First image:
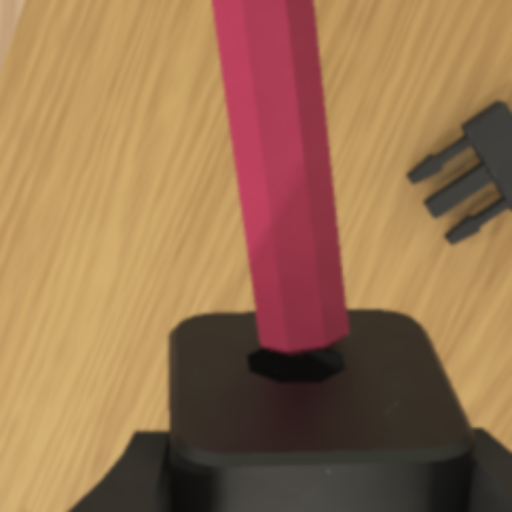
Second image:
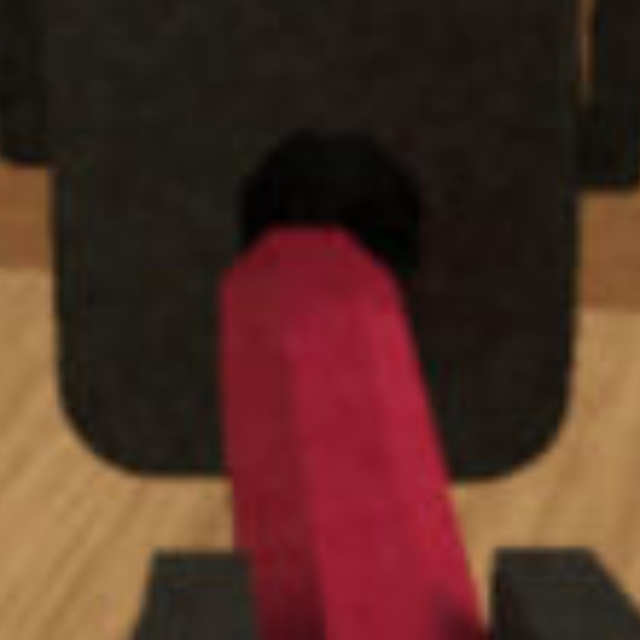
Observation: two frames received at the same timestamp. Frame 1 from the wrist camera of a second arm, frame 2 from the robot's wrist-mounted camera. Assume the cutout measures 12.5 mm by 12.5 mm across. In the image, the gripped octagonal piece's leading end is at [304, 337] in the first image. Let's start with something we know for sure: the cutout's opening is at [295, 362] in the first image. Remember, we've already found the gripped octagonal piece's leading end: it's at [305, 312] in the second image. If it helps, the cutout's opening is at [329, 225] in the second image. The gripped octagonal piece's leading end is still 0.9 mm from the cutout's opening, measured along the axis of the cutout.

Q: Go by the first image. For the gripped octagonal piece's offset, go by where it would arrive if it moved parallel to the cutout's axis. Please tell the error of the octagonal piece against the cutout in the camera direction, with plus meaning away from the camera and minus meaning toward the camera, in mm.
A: +6.0 mm
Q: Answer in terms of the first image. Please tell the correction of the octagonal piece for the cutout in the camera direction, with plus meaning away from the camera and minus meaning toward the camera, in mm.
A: -6.0 mm
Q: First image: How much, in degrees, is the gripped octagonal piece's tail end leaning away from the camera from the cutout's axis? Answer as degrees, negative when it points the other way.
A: +1
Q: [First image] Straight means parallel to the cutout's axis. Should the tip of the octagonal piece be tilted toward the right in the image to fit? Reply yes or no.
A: no
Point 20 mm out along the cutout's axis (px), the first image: [299, 212]
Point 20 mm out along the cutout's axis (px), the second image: [301, 291]
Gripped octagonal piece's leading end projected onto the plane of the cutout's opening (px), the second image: [307, 309]
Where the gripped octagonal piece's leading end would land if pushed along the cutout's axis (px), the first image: [303, 343]
